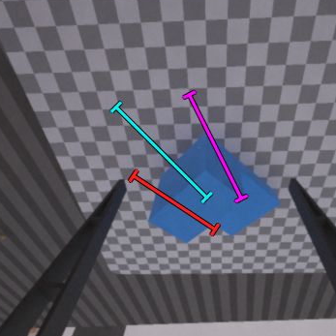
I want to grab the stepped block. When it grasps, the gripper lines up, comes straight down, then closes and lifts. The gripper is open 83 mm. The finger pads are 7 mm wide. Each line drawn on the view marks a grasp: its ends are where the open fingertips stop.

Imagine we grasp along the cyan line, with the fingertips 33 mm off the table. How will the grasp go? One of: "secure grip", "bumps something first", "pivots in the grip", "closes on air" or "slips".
bumps something first
